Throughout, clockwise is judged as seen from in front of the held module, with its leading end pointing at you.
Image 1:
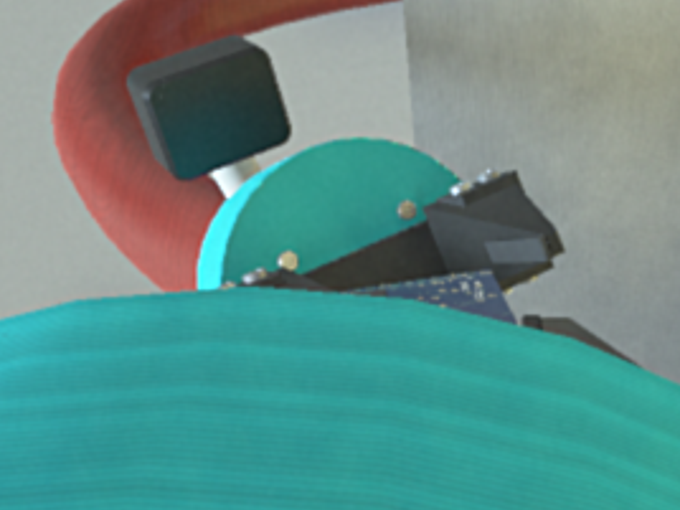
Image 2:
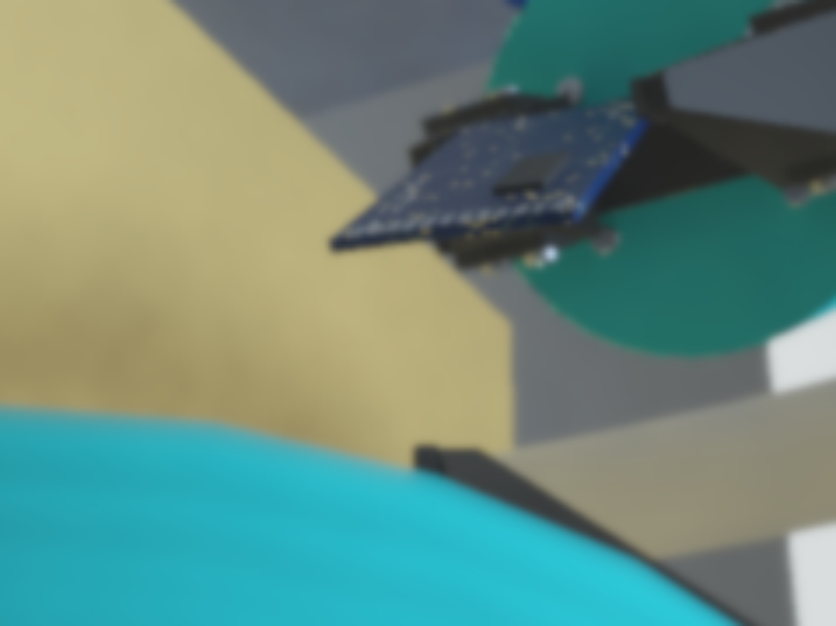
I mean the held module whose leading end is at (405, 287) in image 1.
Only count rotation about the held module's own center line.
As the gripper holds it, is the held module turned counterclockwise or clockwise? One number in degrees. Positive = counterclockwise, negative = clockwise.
-8
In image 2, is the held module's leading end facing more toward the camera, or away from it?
toward
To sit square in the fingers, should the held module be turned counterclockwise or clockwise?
counterclockwise
